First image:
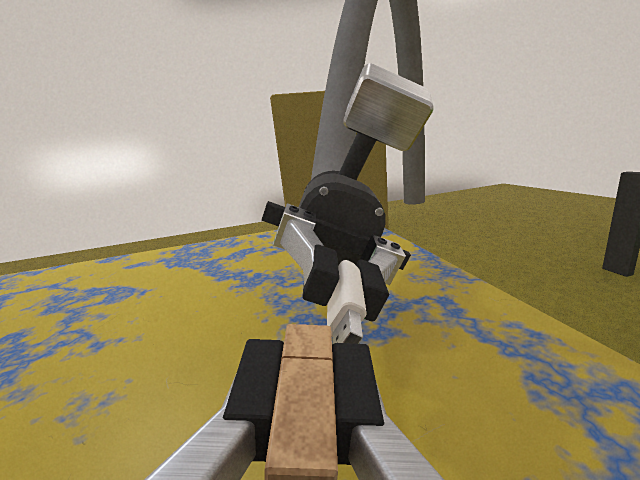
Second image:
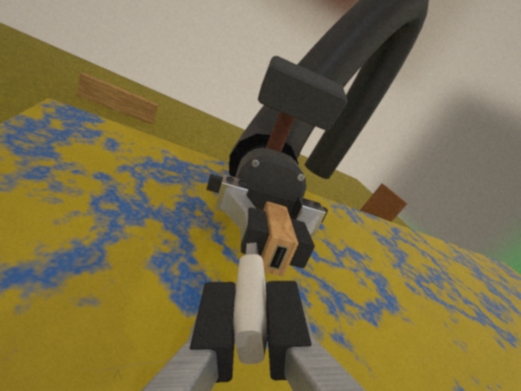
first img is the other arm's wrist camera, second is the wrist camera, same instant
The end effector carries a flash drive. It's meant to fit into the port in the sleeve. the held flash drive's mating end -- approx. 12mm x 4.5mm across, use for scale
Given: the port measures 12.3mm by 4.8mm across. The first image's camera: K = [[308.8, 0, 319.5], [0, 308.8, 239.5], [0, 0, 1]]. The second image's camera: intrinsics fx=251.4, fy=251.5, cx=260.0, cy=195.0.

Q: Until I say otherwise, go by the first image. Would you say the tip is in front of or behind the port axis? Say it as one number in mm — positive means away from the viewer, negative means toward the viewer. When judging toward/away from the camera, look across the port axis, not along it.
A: 1
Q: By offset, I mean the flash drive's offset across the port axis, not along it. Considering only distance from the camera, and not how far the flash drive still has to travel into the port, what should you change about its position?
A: Move it closer to the camera
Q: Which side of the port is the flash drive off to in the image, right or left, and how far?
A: Right, 13 mm
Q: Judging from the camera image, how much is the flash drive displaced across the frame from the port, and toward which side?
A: 13 mm toward the right
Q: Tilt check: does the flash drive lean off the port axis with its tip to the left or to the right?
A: Left
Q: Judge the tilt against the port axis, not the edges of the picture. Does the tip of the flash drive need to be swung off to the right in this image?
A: Yes.
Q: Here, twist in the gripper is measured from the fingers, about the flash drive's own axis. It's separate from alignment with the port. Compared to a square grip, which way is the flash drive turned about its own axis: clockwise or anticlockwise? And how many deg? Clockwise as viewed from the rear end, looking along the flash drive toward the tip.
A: 6° anticlockwise
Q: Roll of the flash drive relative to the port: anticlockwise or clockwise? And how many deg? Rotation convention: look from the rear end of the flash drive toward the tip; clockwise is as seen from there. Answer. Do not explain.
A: 24° anticlockwise
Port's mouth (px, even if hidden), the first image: (307, 351)
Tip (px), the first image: (347, 347)
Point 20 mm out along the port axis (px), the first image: (309, 311)
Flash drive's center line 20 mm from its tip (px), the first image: (345, 309)
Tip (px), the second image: (253, 254)
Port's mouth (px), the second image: (278, 257)
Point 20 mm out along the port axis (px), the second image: (283, 287)
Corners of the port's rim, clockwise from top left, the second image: (277, 245), (287, 248), (278, 268), (269, 266)
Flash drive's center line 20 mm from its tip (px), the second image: (252, 284)
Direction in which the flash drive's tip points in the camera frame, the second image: [-0.01, -0.36, 0.93]
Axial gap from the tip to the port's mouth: 2 mm
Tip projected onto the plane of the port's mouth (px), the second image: (253, 251)
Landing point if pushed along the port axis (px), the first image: (348, 352)
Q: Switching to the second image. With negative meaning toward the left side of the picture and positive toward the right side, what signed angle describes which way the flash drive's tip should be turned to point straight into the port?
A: -2°
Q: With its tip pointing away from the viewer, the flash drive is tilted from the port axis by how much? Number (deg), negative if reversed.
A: 1
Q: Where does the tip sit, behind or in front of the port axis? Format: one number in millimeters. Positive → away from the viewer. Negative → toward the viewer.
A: -5
